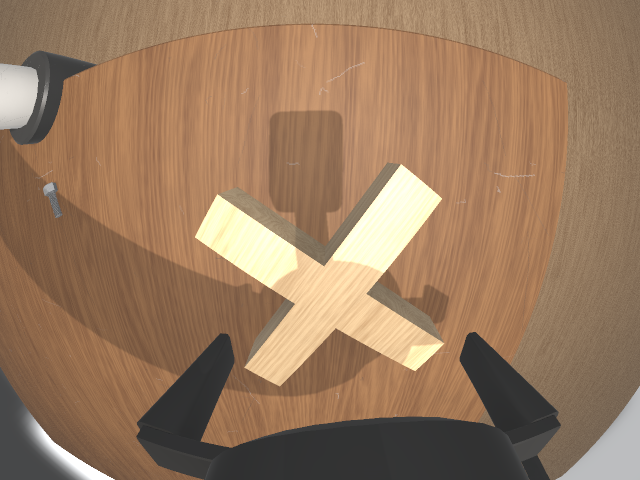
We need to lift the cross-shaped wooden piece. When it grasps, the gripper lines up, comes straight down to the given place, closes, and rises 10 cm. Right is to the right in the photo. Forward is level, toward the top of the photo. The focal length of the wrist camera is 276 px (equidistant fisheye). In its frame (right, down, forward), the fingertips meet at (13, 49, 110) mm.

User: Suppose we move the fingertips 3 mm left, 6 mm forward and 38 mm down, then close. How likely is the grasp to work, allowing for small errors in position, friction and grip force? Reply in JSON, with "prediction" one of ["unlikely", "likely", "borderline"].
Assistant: {"prediction": "borderline"}
